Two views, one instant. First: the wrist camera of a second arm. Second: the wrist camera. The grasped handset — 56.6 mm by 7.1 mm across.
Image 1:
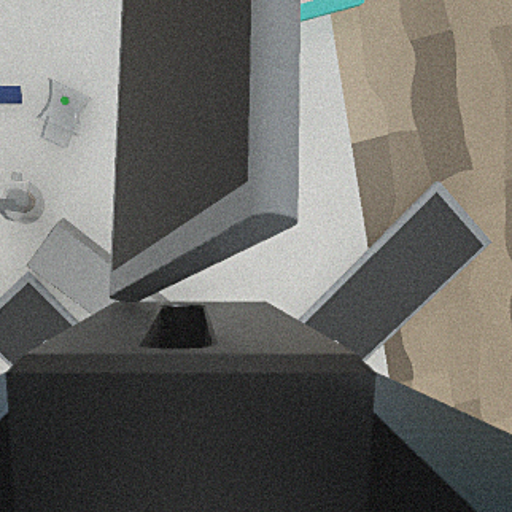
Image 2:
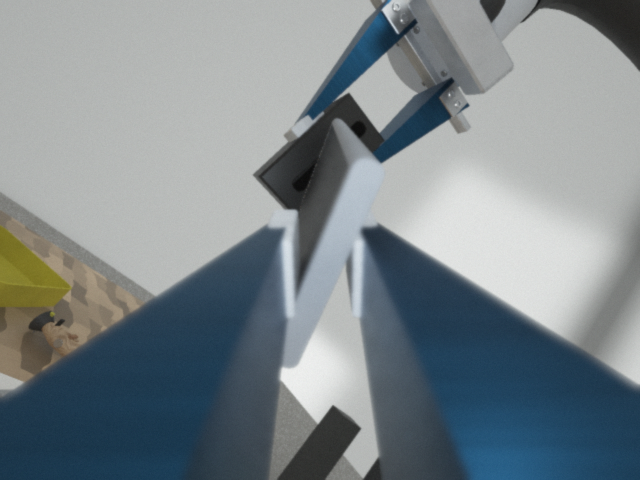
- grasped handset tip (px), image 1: (182, 269)
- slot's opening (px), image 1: (180, 319)
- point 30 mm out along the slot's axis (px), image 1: (179, 114)
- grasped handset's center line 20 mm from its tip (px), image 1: (185, 157)
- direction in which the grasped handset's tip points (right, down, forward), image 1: [-0.03, 1.00, -0.10]
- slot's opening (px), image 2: (329, 156)
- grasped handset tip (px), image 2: (321, 166)
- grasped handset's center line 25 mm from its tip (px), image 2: (321, 175)
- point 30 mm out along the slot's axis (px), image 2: (345, 154)
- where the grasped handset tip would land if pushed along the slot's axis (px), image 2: (318, 166)
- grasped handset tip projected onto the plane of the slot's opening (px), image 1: (182, 313)
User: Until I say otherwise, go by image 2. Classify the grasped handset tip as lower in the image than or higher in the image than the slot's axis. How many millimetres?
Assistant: 6 mm lower
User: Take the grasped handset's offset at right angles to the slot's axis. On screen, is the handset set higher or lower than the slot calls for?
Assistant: lower
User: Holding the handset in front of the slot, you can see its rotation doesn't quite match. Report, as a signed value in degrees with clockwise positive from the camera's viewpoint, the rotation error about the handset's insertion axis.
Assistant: -29 degrees
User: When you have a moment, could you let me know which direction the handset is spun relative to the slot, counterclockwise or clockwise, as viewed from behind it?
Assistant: Counterclockwise
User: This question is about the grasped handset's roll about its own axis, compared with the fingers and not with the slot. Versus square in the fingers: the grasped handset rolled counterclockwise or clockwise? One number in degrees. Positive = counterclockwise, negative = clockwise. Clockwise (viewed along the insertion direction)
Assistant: -22
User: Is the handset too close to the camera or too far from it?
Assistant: Too close
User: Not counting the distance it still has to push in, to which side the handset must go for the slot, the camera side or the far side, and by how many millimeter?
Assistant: To the far side, 7 mm.
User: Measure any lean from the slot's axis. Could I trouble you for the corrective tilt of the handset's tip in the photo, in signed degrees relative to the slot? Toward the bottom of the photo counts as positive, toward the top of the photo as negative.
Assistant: +10°
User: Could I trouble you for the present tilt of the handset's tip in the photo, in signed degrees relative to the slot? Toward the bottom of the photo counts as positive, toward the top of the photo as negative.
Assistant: -10°
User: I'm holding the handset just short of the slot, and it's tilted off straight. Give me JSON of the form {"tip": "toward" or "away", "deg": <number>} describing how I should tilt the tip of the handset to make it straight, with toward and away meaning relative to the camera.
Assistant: {"tip": "toward", "deg": 15}
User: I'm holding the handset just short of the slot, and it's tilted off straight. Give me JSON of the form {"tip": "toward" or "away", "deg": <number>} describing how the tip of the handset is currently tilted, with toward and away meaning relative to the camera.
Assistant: {"tip": "away", "deg": 15}
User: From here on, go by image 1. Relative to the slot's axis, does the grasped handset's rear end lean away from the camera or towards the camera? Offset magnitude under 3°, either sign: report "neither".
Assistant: away
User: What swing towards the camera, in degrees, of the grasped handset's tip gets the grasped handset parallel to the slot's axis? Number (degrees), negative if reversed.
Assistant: -18
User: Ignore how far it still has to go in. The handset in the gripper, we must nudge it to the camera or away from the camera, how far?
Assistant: To the camera, 9 mm.
